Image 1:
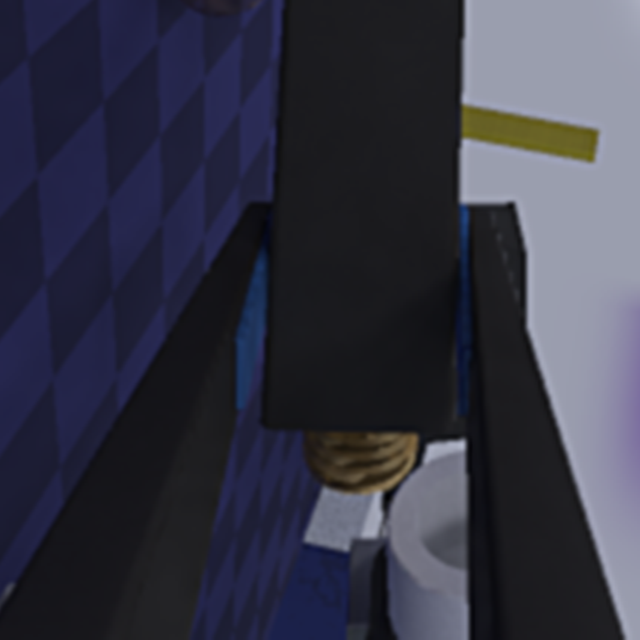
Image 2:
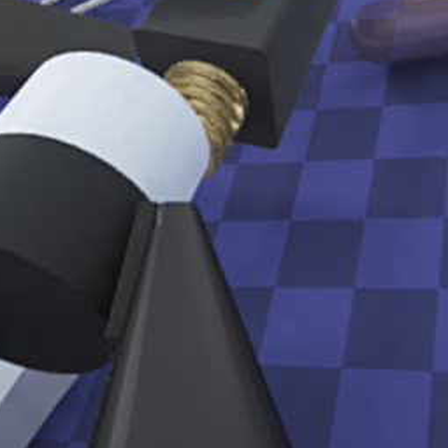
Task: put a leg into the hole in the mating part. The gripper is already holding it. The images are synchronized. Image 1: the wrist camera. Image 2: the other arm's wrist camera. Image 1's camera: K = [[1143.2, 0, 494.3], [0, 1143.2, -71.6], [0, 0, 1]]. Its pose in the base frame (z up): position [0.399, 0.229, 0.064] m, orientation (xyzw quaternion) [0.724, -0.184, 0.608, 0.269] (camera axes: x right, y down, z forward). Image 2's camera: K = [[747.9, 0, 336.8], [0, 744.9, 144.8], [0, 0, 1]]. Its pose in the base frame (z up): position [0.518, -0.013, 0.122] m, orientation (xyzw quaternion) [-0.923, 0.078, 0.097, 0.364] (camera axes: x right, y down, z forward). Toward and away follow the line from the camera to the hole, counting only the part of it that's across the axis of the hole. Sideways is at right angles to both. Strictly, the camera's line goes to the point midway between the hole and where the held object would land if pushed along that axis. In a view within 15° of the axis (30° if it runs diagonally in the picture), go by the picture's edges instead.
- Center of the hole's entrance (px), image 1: (476, 518)
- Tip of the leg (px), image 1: (359, 455)
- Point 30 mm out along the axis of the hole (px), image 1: (475, 350)
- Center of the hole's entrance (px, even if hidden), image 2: (120, 127)
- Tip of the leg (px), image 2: (173, 151)
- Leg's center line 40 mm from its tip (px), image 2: (258, 7)
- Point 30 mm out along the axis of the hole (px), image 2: (197, 9)
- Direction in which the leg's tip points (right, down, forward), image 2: [-0.28, 0.71, -0.64]
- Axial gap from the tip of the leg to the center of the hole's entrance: 12 mm
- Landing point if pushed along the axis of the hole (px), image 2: (143, 205)
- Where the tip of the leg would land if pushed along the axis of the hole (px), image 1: (363, 521)

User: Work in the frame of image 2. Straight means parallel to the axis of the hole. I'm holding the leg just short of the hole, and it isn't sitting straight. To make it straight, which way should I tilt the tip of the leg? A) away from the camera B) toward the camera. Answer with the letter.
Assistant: B

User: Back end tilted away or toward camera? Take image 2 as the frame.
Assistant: toward

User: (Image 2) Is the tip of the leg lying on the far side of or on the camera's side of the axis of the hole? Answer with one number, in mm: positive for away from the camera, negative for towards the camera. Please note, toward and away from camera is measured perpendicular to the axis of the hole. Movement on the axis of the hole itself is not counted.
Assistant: +14

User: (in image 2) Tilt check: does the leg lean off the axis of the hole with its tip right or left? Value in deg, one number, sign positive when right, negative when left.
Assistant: -0.8

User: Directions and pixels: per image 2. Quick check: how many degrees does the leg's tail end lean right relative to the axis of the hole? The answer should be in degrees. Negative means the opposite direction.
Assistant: +0.8
